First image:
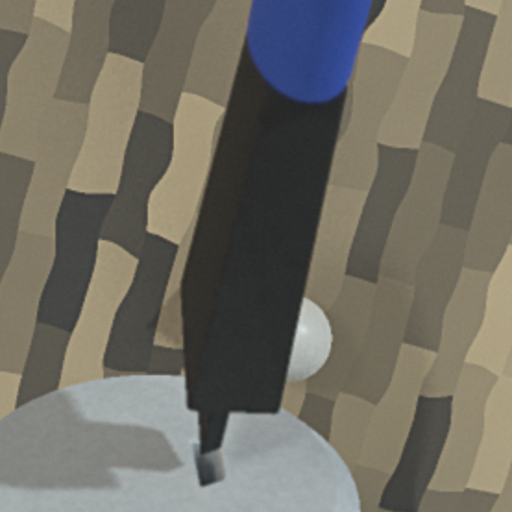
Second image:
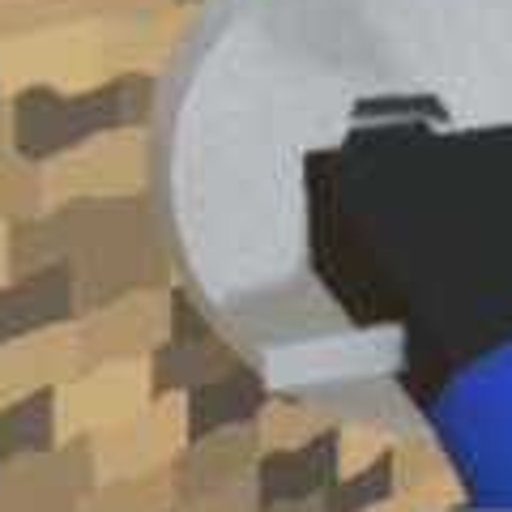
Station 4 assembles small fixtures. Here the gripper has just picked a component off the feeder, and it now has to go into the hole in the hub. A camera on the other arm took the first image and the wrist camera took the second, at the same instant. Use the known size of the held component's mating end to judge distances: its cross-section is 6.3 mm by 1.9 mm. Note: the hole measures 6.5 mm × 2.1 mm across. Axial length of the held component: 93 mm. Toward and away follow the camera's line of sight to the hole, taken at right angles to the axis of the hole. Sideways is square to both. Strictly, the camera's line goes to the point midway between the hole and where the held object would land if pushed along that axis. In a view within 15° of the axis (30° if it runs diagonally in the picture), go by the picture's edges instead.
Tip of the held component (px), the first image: (208, 425)
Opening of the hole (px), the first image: (207, 461)
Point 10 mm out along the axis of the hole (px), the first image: (209, 363)
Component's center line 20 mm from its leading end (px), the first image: (245, 272)
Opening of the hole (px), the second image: (396, 114)
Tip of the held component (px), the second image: (386, 138)
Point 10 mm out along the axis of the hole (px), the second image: (366, 183)
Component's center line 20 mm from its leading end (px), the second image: (455, 247)
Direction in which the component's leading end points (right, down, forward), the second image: [-0.32, -0.17, 0.93]
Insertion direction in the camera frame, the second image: [0.04, -0.29, 0.96]
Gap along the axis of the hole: 3.8 mm
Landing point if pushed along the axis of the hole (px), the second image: (397, 113)
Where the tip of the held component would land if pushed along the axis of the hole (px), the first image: (208, 461)
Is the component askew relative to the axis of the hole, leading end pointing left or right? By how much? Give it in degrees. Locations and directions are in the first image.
7° left
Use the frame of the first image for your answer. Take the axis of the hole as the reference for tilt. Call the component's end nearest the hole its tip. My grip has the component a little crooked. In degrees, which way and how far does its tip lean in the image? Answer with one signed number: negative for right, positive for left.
7°
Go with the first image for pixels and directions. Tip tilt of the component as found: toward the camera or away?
As found, the tip is tilted 20° away from the camera.
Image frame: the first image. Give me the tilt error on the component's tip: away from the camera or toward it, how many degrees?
Away from the camera, 20°
